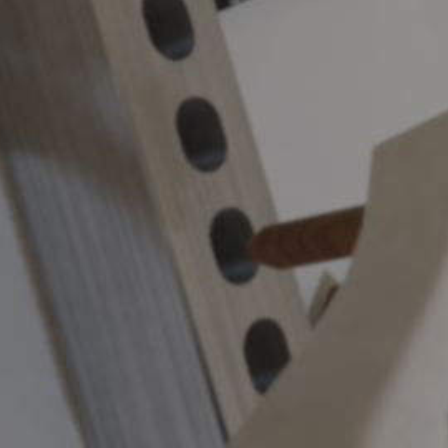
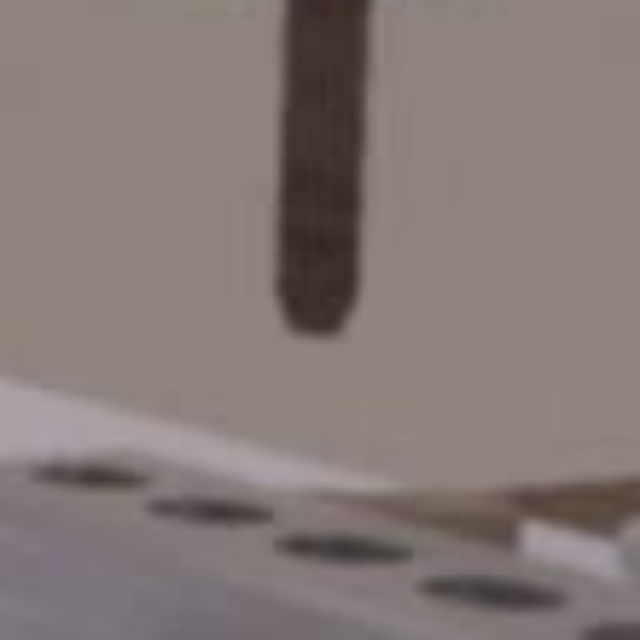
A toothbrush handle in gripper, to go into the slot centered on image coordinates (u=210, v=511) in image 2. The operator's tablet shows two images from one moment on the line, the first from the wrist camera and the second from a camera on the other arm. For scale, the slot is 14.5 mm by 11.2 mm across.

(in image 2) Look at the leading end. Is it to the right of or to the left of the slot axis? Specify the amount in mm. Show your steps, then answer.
Leading end at (315, 334), slot at (210, 511)
Gap along the axis ≈ 16.5 mm
Pushed straight in, it lands at (308, 502)
Its miss has a component of 97.9 px to the right
Scale that way ≈ 10.27 px/mm
Offset = 97.9 / 10.27 = 9.5 mm
Answer: right, 9.5 mm

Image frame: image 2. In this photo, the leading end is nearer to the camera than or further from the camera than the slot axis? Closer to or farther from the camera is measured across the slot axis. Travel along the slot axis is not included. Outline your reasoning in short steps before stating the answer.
Image 2: leading end at (315, 334), slot at (210, 511)
Image 1: leading end at (256, 251), slot at (235, 245)
Let g be the gap along the axis, d the offset away from image 2's camera, and s the offset to the right in image 2
s ≈ 9.5 mm
In image 2 it looks 17.4 mm out along the axis: 0.98 g + 0.18 d = 17.4
In image 1 it looks 1.7 mm across the axis (down is positive): 0.89 d - 0.45 s = 1.7
Solving: g = 16.5 mm, d = 6.7 mm
Answer: further

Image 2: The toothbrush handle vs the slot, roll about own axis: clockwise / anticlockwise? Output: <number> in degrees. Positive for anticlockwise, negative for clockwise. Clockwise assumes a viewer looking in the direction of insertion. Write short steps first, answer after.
Across its leading end, its midline runs from (291, 332) to (339, 336)
Matched to the slot, that would run from (299, 331) to (330, 337)
So it's rolled about 33° anticlockwise
Answer: 33

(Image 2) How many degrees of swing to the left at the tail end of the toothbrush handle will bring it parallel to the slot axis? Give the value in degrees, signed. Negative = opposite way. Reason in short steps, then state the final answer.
Leading end at (315, 334)
30 mm back along its center line: (327, 15)
If it were straight, that would be at (327, 15)
The difference has a component of 0.0 px to the right
At about 10.6 px/mm, that's 0.0 / 10.6 = 0.0 mm
Its tail end leans asin(0.0 / 30) = 0° that way
Answer: 0

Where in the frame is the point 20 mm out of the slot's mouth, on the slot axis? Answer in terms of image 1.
(316, 228)

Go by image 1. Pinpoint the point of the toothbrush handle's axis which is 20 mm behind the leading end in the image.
(349, 232)

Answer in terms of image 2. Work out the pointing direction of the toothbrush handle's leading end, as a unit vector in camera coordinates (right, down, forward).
[-0.04, 0.96, 0.28]

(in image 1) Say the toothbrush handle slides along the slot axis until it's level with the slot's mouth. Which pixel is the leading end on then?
(188, 265)

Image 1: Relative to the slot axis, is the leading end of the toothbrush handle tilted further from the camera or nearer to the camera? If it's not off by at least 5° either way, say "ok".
ok
